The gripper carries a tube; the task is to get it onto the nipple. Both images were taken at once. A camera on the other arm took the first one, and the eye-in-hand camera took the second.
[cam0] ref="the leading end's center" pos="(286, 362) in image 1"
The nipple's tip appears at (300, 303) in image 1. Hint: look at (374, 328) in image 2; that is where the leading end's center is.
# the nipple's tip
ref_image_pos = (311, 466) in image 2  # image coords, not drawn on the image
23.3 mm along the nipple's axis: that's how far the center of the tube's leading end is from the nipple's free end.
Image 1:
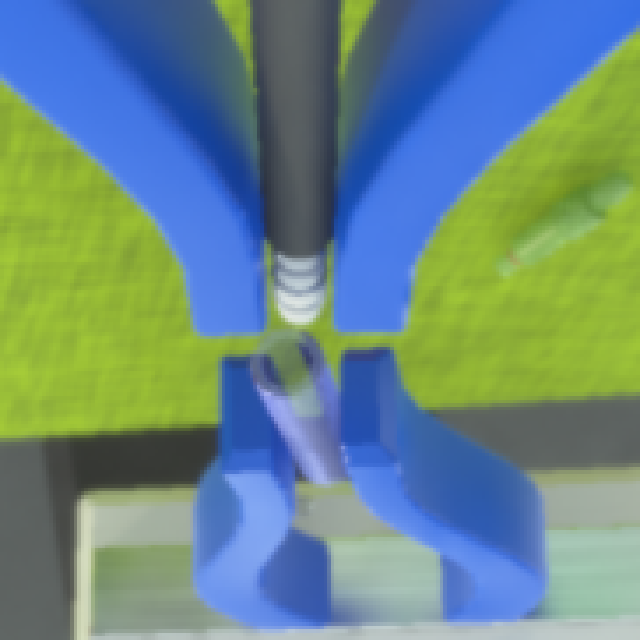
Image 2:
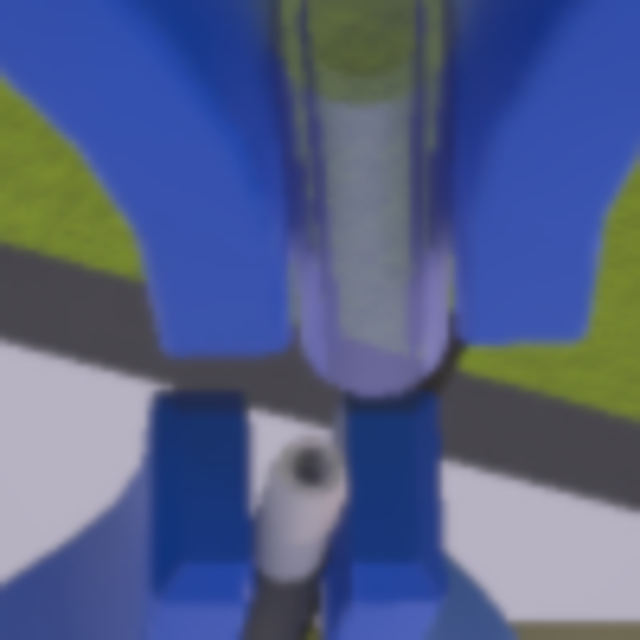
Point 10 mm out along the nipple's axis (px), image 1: (300, 336)
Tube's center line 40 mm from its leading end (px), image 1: (326, 450)
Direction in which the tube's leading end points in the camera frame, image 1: [-0.15, -0.36, -0.92]
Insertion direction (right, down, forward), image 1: [-0.02, -0.38, -0.92]
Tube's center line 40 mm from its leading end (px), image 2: (362, 37)
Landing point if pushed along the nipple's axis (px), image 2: (335, 444)
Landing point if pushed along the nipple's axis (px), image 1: (284, 290)
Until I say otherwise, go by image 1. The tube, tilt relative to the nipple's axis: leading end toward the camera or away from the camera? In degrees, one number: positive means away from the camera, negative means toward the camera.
-1
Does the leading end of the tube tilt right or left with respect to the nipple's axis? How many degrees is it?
Left, 7 deg
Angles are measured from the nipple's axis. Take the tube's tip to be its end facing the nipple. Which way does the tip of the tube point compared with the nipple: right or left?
Left
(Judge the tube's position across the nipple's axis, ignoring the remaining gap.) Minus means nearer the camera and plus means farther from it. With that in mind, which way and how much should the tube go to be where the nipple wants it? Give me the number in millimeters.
-1.6 mm
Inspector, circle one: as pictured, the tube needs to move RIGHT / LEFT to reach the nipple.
Right
